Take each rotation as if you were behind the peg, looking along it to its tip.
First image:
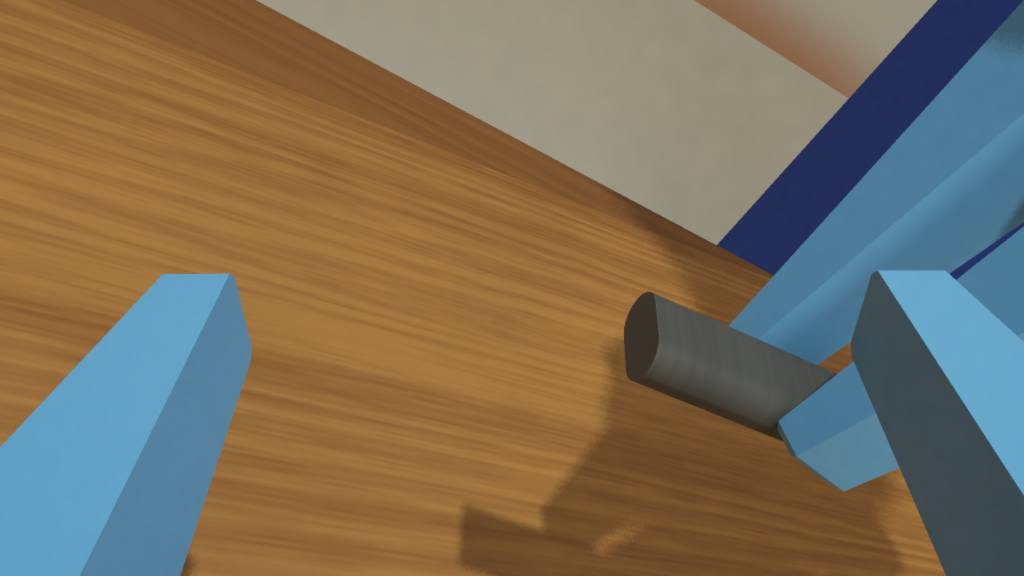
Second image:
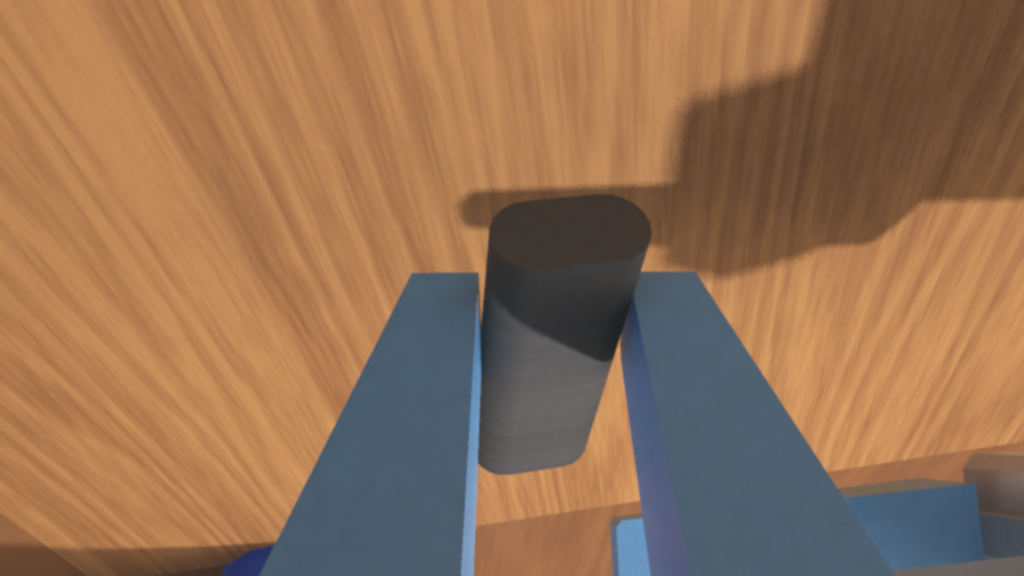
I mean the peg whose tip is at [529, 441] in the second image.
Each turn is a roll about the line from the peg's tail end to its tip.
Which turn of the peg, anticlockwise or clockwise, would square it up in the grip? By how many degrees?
11° clockwise
